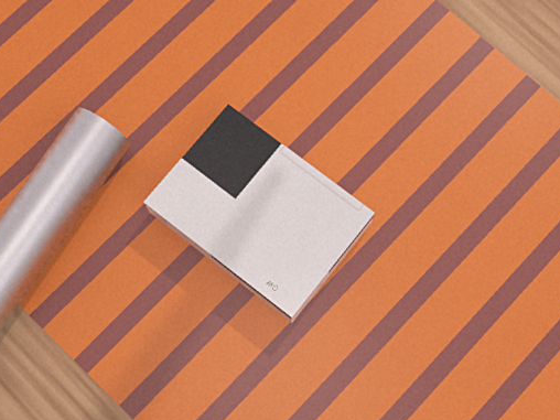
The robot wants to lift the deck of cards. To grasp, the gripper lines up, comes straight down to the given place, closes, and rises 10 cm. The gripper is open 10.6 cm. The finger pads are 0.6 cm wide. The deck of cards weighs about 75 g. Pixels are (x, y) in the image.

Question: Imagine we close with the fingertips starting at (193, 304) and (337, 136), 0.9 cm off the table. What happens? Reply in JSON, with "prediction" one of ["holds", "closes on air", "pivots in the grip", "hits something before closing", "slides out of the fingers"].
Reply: {"prediction": "holds"}
